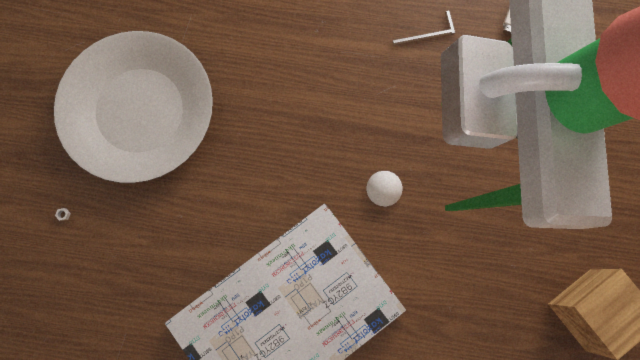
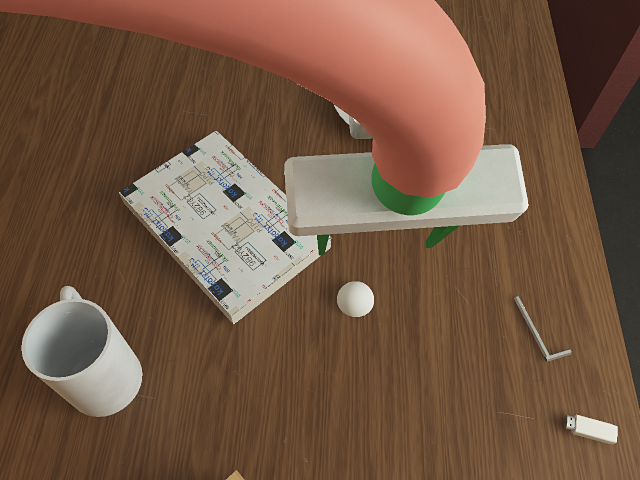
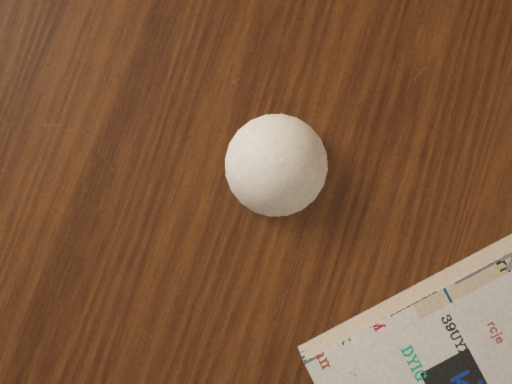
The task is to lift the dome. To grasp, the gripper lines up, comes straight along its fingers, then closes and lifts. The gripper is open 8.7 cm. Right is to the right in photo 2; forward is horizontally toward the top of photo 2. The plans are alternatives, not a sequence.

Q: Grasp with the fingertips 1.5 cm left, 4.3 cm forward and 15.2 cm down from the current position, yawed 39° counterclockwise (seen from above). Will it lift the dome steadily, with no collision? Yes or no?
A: No

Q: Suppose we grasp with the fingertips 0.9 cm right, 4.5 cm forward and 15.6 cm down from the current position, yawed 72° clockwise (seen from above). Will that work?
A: No.

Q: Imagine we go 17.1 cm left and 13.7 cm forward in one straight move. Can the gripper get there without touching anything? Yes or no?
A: Yes
